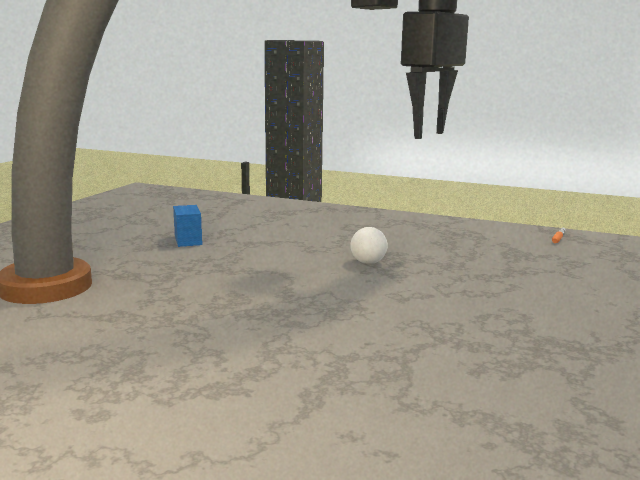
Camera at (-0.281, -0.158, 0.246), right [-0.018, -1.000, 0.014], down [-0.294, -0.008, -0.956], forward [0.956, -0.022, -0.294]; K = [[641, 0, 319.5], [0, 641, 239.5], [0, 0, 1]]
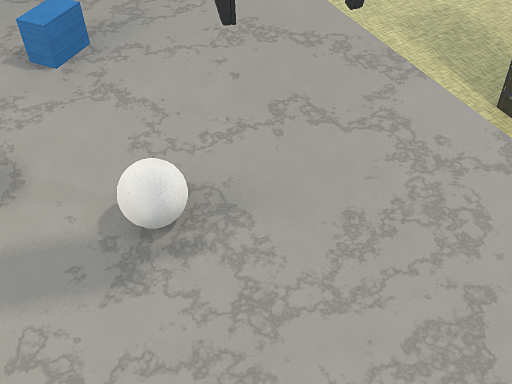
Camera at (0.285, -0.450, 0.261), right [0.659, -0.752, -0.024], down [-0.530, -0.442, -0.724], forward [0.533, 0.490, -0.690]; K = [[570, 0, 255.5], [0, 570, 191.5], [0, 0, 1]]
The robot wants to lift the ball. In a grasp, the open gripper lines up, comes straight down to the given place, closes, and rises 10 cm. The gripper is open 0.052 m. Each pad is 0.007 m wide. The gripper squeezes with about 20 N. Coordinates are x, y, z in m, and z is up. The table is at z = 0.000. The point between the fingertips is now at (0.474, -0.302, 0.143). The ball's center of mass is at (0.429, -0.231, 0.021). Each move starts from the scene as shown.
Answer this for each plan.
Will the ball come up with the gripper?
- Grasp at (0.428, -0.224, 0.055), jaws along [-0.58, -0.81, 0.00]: No.
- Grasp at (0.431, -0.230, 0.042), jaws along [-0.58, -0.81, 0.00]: No.
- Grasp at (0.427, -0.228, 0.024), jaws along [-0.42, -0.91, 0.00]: Yes.
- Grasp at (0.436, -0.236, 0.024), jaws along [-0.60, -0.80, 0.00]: Yes.
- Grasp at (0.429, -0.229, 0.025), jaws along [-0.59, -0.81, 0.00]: Yes.
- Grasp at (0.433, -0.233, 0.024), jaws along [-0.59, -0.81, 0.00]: Yes.
